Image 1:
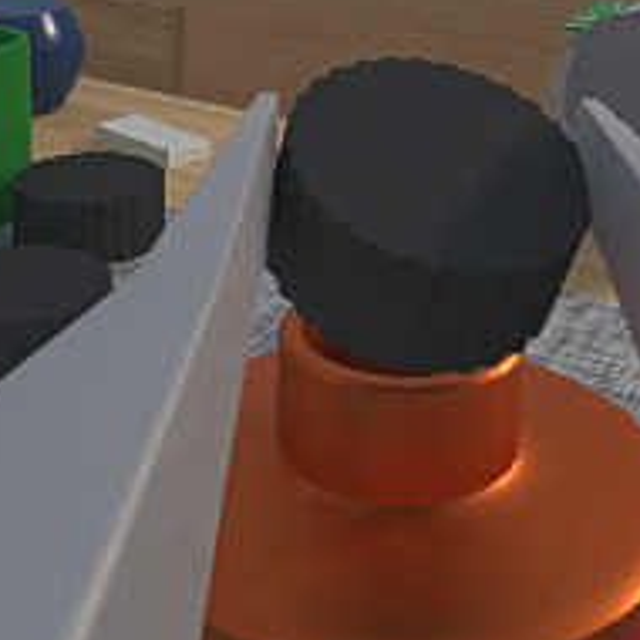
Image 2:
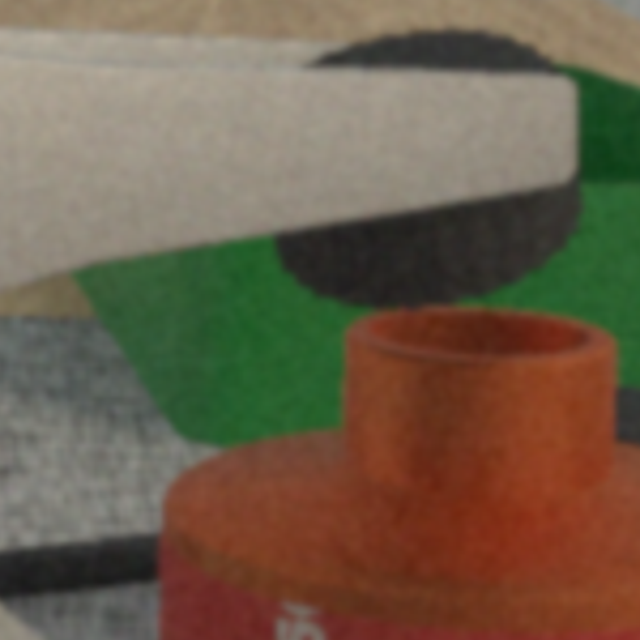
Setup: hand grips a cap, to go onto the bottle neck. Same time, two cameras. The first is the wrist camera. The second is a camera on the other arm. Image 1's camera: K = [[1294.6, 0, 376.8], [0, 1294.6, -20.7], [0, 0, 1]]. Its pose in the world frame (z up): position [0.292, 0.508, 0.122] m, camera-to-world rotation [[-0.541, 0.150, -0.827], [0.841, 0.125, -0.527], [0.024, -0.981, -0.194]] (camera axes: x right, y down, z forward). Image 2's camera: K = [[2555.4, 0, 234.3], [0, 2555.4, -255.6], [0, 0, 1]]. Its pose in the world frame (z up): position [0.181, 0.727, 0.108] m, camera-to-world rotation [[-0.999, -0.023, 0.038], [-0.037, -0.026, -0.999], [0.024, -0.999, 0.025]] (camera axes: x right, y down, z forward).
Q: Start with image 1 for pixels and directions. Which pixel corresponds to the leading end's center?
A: [408, 252]
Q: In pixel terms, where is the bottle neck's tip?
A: [401, 326]
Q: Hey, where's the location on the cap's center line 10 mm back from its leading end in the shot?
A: [430, 191]
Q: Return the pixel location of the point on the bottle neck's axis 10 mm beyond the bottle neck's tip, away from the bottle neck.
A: [403, 252]
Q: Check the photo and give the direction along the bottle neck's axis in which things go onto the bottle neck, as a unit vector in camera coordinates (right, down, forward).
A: [-0.02, 0.98, 0.19]
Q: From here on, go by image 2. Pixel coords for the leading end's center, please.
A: [428, 222]
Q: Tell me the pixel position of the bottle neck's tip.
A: [480, 332]
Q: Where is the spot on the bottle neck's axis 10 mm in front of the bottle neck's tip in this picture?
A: [482, 245]
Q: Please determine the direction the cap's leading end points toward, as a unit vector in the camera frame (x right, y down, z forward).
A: [0.19, 0.92, 0.34]
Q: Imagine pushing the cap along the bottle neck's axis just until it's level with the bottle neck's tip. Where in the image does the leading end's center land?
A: [425, 339]
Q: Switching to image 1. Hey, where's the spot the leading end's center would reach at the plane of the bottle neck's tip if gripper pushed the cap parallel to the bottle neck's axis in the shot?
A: [405, 357]
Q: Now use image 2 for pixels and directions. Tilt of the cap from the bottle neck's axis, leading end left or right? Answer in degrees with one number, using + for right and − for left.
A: 10
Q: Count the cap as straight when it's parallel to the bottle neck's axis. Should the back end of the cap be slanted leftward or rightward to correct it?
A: It should be slanted rightward.
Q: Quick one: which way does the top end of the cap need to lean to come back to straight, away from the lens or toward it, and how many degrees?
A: Away from the lens, 23°
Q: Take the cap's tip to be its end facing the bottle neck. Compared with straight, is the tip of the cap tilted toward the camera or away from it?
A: The tip is tilted 23° away from the camera.
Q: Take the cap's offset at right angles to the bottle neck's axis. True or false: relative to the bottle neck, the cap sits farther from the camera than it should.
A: False
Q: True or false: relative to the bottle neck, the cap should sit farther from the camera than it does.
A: True
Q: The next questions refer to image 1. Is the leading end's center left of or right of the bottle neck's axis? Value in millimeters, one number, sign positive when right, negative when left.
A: 0.6
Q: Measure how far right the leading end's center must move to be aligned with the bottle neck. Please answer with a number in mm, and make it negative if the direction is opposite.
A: -0.6
